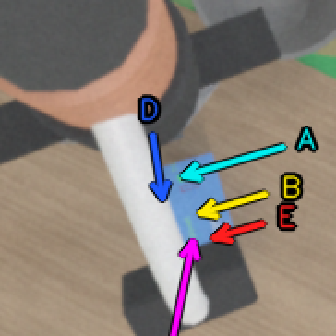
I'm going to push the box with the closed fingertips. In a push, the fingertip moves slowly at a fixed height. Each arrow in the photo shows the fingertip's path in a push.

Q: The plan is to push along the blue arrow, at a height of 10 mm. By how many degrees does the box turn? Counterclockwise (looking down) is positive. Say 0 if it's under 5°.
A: 19
